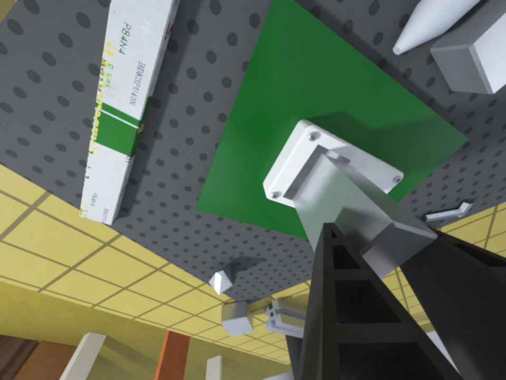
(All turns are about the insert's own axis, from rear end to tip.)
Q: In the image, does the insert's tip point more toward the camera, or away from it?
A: away

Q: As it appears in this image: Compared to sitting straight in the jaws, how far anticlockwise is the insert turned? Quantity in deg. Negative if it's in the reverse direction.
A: -22
